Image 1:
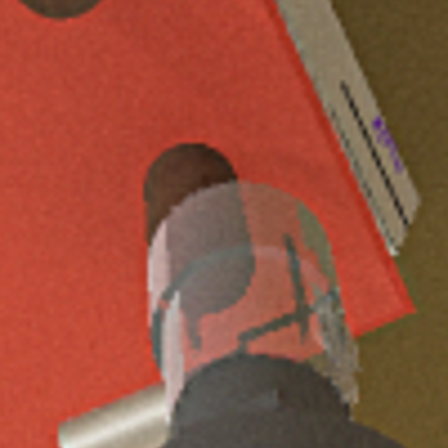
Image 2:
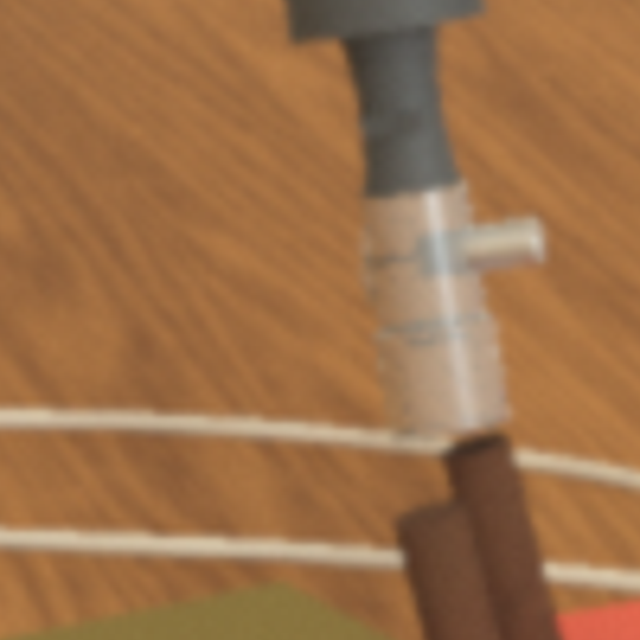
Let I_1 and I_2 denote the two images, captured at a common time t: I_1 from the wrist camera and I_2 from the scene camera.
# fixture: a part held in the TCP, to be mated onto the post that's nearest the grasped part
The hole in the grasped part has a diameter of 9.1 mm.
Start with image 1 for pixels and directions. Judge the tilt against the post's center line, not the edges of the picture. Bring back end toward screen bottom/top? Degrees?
Toward screen top, 10°
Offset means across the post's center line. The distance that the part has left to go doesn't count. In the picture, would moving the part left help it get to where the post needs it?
Yes
